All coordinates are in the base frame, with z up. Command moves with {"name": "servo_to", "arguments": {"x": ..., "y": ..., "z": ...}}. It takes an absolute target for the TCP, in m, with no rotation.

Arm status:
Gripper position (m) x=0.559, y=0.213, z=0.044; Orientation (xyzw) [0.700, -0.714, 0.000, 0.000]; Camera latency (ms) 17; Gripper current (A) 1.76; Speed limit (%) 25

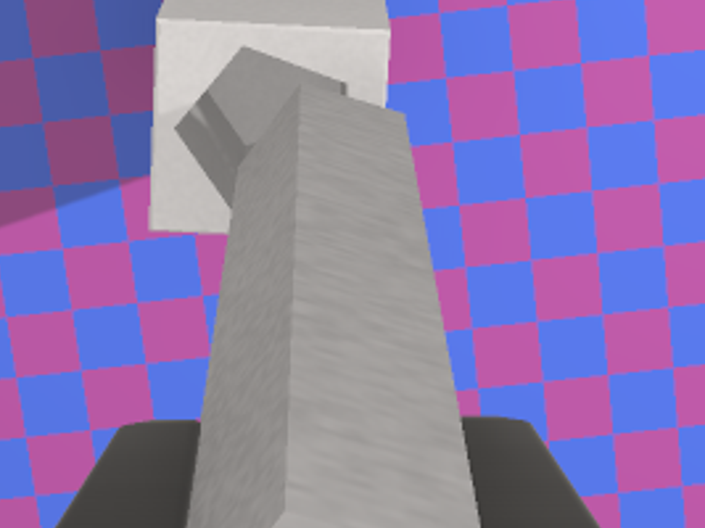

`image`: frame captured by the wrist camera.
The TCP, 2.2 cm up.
{"name": "servo_to", "arguments": {"x": 0.559, "y": 0.213, "z": 0.066}}
